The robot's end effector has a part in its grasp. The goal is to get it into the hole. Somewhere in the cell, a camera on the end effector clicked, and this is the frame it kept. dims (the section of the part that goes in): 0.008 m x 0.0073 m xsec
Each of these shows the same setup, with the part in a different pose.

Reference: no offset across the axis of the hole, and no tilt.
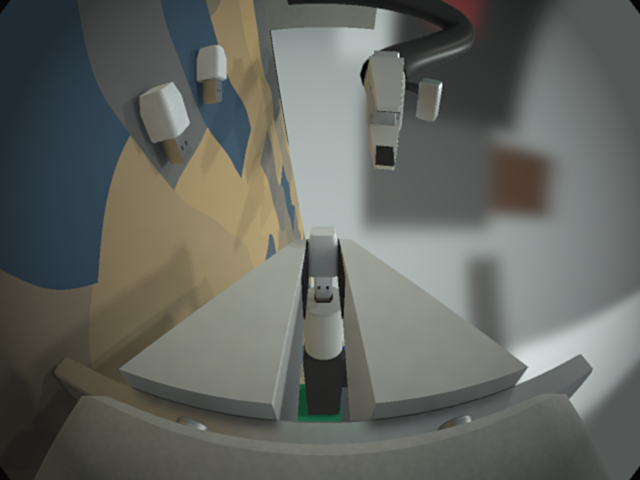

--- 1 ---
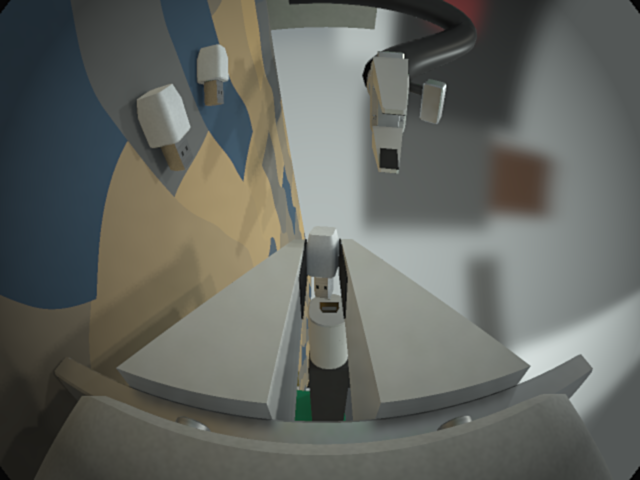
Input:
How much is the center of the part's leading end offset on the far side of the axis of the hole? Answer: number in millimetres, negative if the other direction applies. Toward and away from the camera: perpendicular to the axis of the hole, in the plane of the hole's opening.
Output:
4.2
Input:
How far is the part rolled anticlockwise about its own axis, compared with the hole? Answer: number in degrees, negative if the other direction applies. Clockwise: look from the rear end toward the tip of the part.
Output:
-12
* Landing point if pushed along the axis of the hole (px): (323, 301)

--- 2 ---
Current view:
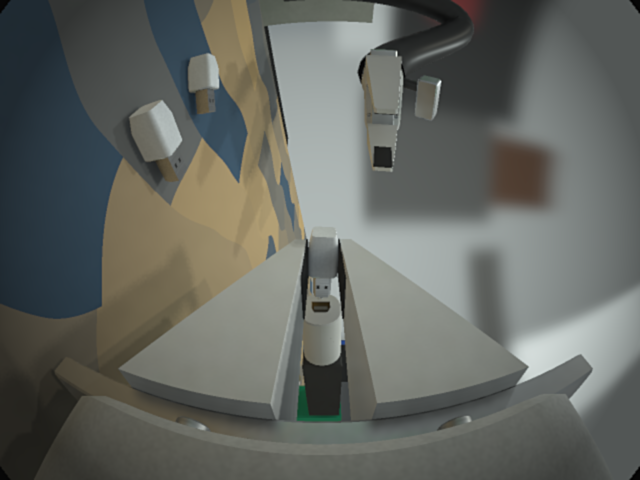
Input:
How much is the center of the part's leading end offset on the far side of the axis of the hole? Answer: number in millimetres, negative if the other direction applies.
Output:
1.3
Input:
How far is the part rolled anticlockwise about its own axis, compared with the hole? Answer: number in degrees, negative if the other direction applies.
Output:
0
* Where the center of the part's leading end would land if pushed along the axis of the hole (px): (322, 305)

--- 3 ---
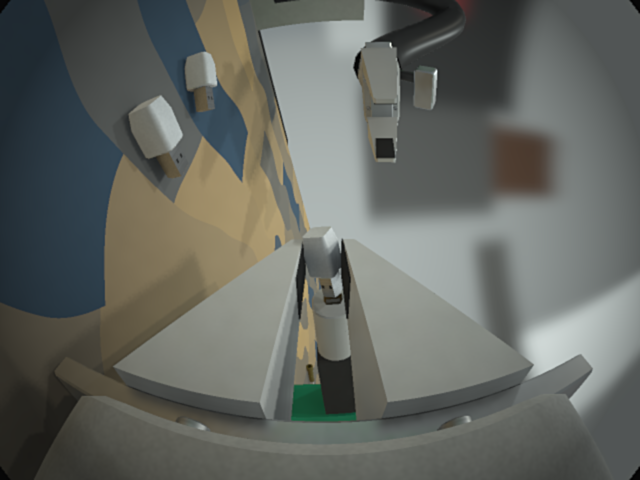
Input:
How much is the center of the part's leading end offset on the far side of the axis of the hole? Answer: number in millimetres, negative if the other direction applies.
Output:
1.5
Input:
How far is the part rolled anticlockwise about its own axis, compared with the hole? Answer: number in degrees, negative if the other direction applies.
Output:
-23
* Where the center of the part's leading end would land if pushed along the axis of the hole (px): (332, 297)

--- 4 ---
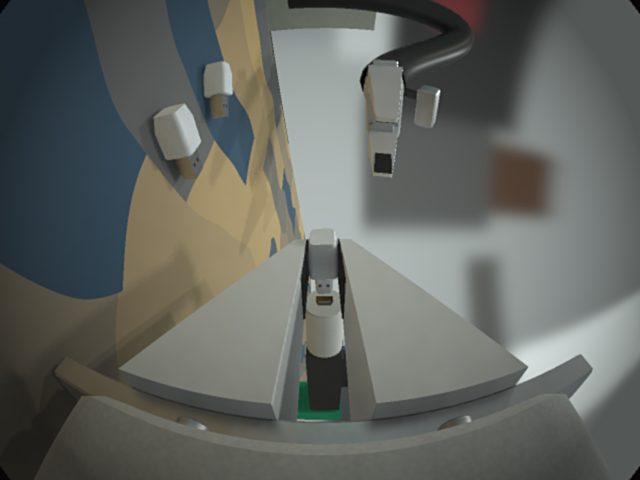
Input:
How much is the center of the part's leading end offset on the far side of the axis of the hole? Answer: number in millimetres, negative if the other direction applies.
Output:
-2.8
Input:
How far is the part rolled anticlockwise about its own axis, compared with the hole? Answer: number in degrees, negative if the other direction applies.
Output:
0
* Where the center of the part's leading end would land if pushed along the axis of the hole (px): (324, 304)

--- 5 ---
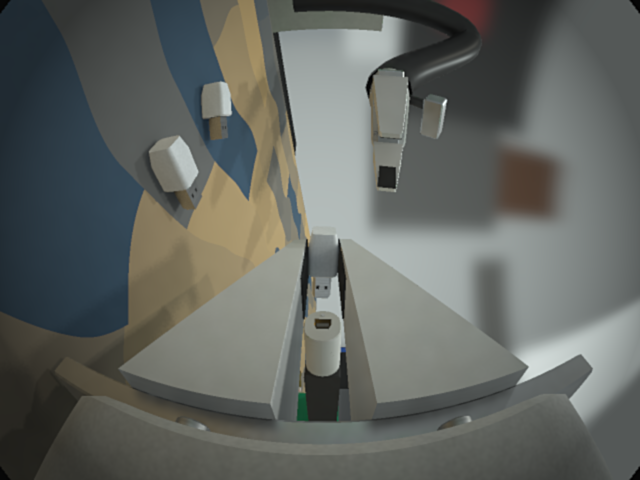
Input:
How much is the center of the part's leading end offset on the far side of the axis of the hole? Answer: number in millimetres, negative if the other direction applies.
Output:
-4.1
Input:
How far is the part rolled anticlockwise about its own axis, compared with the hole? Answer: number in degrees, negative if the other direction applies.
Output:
2
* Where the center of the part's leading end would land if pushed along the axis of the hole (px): (321, 329)

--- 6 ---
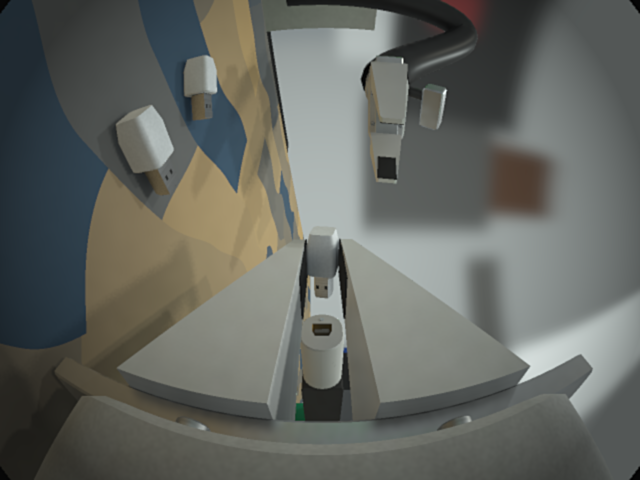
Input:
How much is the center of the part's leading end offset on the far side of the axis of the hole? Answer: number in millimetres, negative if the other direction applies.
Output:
11.0
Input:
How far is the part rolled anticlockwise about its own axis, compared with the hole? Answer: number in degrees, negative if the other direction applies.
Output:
-11
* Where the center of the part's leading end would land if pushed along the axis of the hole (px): (323, 313)

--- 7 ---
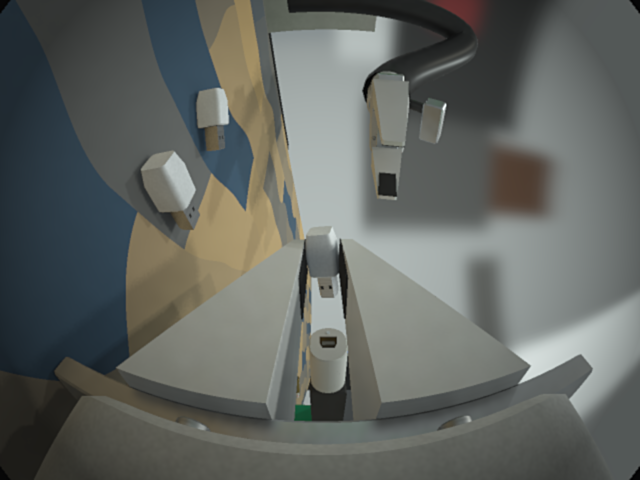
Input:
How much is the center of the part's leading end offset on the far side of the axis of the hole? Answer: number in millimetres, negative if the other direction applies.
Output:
3.6
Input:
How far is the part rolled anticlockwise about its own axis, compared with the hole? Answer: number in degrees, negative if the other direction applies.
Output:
-9
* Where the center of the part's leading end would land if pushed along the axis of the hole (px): (328, 337)
